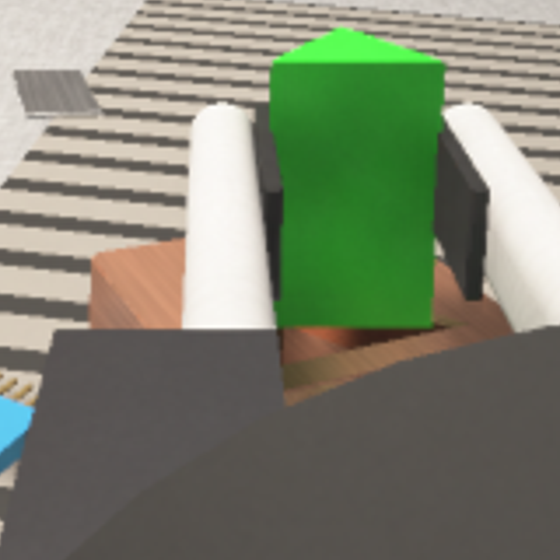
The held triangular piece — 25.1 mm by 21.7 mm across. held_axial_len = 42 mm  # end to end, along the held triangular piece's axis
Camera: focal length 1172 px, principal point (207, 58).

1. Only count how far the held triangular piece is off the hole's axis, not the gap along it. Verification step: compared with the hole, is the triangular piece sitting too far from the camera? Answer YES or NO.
YES
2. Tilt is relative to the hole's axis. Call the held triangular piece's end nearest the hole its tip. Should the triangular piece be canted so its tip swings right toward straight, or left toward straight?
Left
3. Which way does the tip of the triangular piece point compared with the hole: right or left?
Right
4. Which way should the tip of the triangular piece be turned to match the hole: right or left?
Left
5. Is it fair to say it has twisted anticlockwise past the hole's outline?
No
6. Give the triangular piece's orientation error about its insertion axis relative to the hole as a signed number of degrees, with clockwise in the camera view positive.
25.8°
